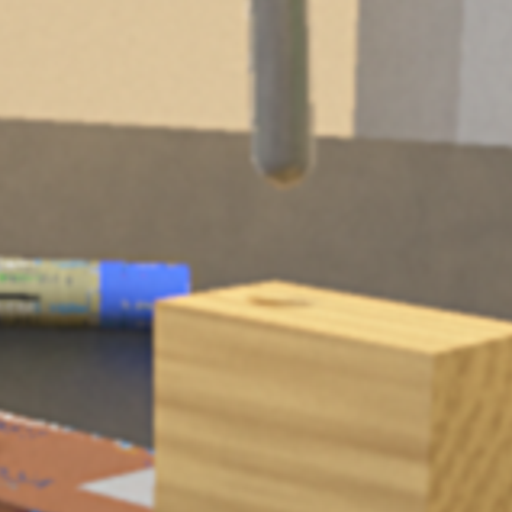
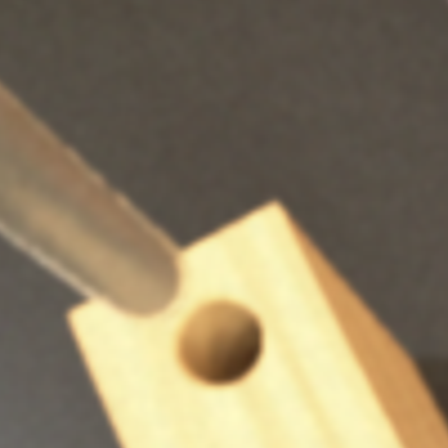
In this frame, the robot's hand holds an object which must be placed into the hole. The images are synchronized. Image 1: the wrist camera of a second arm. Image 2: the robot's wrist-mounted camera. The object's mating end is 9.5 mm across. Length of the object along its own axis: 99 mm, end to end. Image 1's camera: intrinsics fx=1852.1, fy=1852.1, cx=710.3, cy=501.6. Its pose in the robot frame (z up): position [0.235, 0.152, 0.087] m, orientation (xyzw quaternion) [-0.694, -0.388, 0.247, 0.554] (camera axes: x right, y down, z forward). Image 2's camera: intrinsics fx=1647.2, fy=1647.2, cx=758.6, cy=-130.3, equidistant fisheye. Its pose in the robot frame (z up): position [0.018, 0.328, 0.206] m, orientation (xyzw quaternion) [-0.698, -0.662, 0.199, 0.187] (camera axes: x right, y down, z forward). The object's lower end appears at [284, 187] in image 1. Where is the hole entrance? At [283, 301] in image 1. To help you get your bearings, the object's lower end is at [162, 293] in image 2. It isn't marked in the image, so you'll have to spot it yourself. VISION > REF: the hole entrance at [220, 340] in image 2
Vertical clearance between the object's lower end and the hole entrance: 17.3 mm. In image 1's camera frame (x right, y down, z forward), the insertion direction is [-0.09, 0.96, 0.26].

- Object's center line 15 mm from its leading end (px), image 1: [281, 85]
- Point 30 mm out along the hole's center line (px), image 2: [119, 253]
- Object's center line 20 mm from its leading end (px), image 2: [77, 225]
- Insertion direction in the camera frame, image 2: [0.03, 0.52, 0.85]
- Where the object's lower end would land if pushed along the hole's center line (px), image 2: [217, 340]
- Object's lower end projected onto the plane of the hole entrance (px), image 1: [281, 301]

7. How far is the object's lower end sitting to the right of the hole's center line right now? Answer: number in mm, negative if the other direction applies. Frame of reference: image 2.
-0.3

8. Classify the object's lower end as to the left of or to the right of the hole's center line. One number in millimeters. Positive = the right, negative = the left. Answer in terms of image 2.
-0.3
